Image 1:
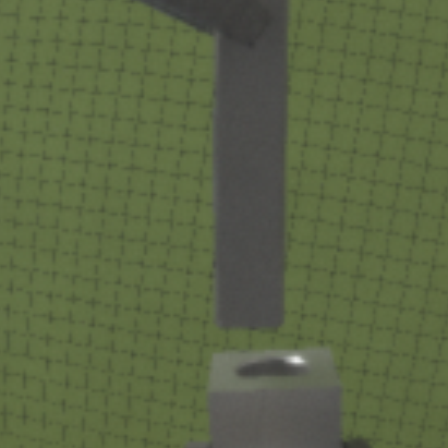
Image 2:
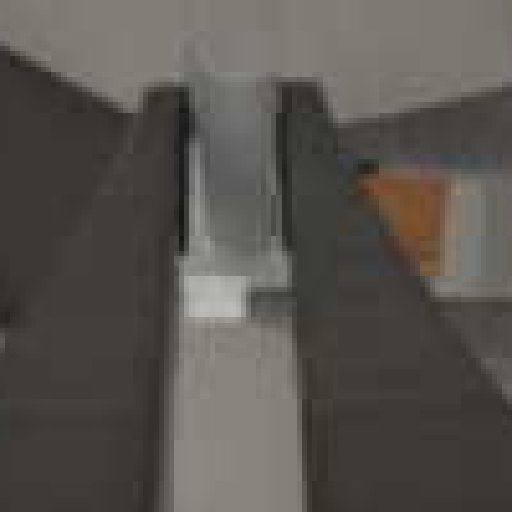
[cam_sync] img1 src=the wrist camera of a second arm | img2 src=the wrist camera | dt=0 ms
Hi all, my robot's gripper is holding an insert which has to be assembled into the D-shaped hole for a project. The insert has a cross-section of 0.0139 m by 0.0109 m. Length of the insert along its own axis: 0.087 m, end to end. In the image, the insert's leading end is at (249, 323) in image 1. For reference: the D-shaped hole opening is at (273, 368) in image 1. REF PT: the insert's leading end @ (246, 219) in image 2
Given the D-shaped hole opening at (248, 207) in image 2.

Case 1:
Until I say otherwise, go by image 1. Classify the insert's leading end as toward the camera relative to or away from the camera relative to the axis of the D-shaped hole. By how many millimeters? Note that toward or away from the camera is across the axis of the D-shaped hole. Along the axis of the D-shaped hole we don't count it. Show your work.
Image 1: tip at (249, 323), D-shaped hole at (273, 368)
Image 2: tip at (246, 219), D-shaped hole at (248, 207)
Let g be the gap along the axis, d the offset away from image 1's camera, and s the offset to the right in image 1
s ≈ -4.4 mm
In image 1 it looks 9.1 mm out along the axis: 0.95 g + 0.31 d = 9.1
In image 2 it looks -0.5 mm across the axis (right is positive): -1.0 d + 0.06 s = -0.5
Solving: g = 9.5 mm, d = 0.2 mm
Answer: away, 0.2 mm
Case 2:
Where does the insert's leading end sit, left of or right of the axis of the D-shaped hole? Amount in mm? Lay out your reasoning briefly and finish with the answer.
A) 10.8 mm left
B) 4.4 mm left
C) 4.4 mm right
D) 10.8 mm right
Tip at (249, 323), D-shaped hole at (273, 368)
Gap along the axis ≈ 9.5 mm
Pushed straight in, it lands at (251, 368)
Its miss has a component of 21.7 px left
Scale that way ≈ 4.98 px/mm
Offset = 21.7 / 4.98 = 4.4 mm
Answer: B
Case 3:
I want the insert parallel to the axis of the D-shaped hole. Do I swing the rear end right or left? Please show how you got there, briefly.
Tip at (249, 323)
50 mm back along its center line: (250, 66)
If it were straight, that would be at (239, 66)
The difference has a component of 11.4 px right
At about 5.35 px/mm, that's 11.4 / 5.35 = 2.1 mm
Its rear end leans asin(2.1 / 50) = 2° that way, so its tip points left
Answer: left
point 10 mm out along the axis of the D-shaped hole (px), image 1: (271, 320)
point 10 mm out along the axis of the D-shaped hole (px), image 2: (247, 194)
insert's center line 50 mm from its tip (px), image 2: (244, 128)
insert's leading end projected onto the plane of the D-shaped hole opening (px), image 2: (247, 230)
